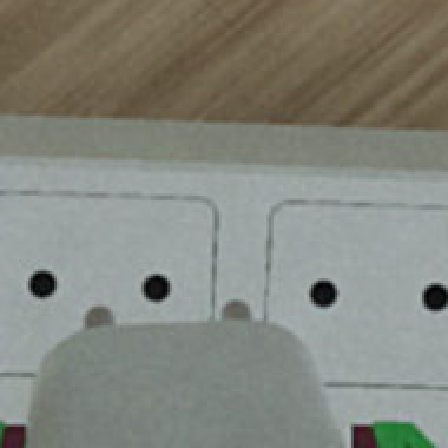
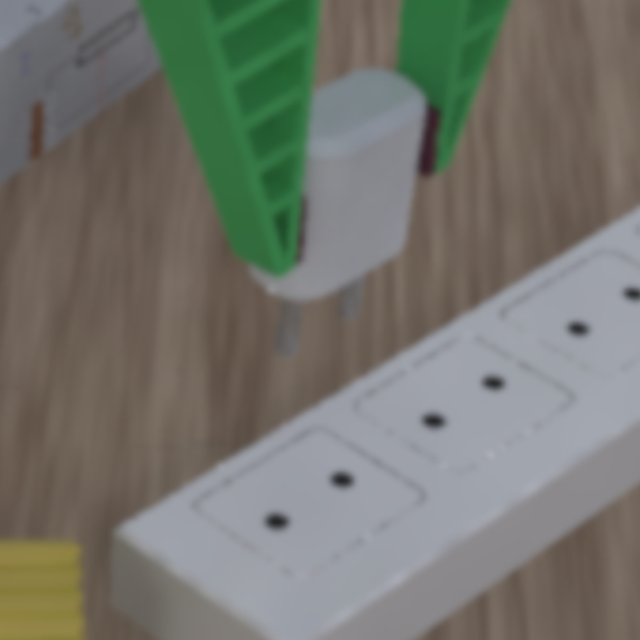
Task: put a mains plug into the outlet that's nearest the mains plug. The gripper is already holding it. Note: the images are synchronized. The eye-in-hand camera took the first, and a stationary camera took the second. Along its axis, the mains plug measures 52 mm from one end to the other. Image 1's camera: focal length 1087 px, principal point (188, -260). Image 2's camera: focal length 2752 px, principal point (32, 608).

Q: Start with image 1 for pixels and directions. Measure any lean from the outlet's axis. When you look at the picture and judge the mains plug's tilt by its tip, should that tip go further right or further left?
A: The tip should go further right.

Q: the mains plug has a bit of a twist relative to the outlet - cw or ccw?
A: ccw

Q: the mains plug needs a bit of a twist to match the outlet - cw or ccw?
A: cw

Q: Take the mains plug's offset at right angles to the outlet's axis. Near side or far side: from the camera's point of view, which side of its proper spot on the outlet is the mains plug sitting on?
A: Near side

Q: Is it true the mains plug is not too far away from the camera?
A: Yes

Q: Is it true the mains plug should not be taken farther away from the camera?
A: No

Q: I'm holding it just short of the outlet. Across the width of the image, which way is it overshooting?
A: To the right.
